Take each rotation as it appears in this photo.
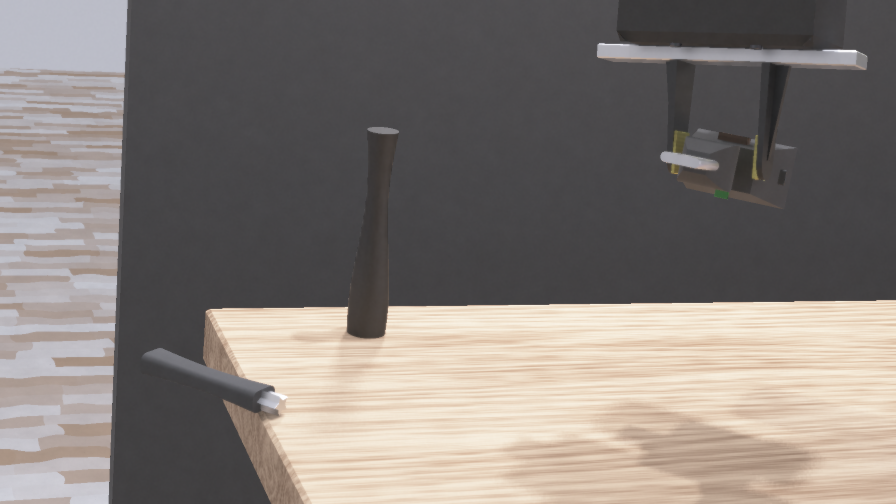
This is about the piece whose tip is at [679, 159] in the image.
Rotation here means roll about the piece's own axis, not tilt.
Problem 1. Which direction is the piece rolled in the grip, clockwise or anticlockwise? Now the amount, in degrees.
8° clockwise
